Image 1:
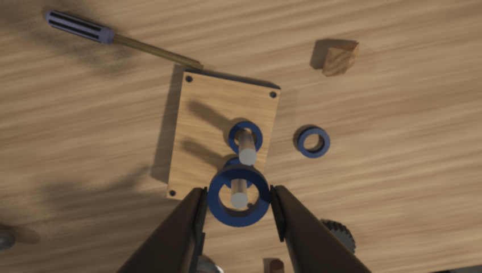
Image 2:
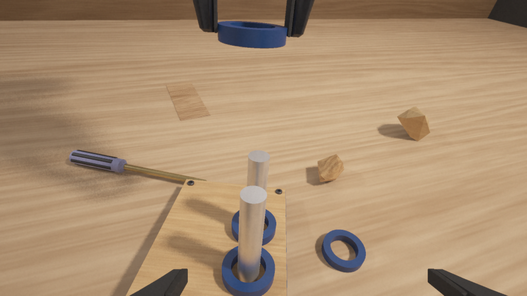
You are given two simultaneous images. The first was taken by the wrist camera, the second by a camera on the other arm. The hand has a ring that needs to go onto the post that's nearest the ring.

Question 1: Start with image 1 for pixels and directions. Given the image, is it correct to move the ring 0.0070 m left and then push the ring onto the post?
No. That move goes the wrong way. Shift the ring 0.0070 m right. Then guide it straight on.
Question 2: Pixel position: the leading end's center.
(238, 192)
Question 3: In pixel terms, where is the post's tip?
(248, 157)
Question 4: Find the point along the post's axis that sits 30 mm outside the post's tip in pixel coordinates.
(250, 171)
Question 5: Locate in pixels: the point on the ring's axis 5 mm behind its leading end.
(238, 196)
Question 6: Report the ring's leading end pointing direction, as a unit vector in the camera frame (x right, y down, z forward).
[-0.02, -0.22, 0.98]
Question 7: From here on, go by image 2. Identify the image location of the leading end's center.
(252, 41)
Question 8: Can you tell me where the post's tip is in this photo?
(259, 155)
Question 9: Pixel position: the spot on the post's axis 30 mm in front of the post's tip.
(262, 106)
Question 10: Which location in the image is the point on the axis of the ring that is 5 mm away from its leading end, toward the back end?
(252, 29)
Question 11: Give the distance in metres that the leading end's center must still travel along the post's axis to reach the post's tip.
0.0609 m
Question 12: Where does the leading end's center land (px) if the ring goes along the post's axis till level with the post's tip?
(246, 156)
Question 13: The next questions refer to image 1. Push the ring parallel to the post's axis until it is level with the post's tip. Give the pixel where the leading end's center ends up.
(237, 157)
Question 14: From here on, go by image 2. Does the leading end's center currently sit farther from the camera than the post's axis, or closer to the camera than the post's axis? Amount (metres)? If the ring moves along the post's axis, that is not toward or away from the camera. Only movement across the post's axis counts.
Closer, 0.0009 m
